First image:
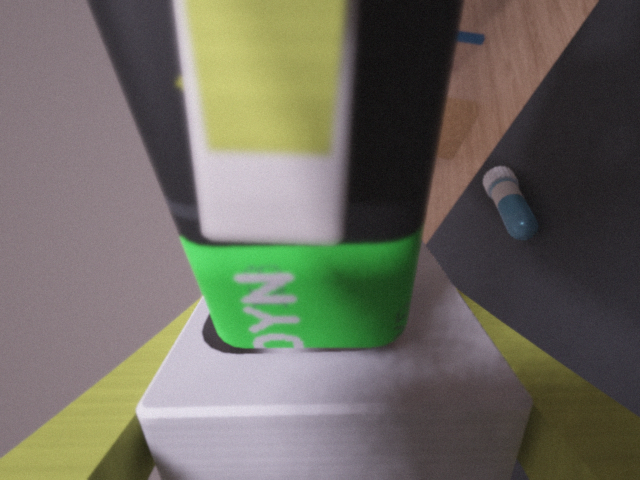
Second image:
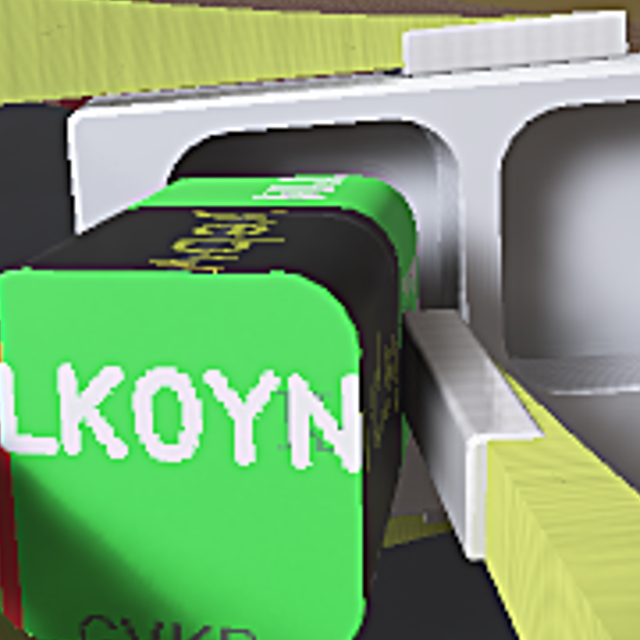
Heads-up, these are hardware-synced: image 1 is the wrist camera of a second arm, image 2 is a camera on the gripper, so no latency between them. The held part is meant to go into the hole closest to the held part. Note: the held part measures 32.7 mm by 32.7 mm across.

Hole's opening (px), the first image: (302, 292)
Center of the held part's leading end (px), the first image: (312, 274)
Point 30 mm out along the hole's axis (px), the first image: (293, 153)
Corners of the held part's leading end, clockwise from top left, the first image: (246, 227), (386, 223), (414, 347), (206, 349)
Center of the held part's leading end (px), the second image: (279, 311)
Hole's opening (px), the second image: (317, 272)
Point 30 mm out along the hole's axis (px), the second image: (347, 337)
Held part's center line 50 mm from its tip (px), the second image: (161, 465)
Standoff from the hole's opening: 7.4 mm
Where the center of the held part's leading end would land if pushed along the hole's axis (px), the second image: (275, 297)
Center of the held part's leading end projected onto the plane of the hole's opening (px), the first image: (314, 306)
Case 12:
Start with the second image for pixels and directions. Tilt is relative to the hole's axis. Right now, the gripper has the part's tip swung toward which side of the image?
Right
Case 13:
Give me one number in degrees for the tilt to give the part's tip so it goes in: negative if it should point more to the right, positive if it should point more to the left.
+15°
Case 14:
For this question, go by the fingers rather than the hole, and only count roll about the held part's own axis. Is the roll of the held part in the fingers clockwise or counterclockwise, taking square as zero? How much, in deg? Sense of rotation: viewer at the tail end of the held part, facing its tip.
0°
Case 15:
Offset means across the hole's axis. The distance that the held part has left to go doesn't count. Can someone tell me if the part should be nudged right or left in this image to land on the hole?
It should be nudged right.
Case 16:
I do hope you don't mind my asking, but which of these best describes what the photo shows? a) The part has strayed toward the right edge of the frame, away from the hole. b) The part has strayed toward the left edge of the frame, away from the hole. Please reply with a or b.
b
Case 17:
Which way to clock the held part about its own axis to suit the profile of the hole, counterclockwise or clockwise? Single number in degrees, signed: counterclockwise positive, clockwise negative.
2
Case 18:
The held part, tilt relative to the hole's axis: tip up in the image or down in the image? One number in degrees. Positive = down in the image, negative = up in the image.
-1
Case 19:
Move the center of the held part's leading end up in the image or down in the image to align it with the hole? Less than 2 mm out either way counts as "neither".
Up
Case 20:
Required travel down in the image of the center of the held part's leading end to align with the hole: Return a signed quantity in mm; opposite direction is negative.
-3.1
